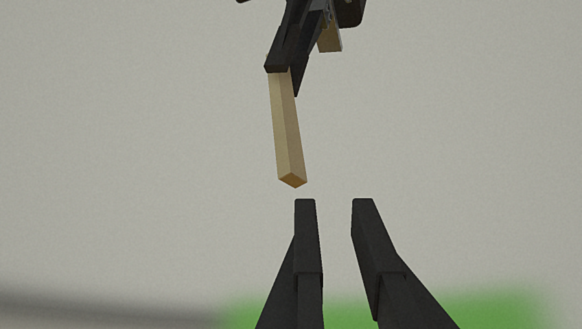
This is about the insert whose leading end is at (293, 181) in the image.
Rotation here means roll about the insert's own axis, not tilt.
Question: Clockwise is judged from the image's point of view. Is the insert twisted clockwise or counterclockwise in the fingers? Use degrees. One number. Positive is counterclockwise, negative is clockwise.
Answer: 23
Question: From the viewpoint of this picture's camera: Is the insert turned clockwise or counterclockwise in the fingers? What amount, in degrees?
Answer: Counterclockwise, 23°
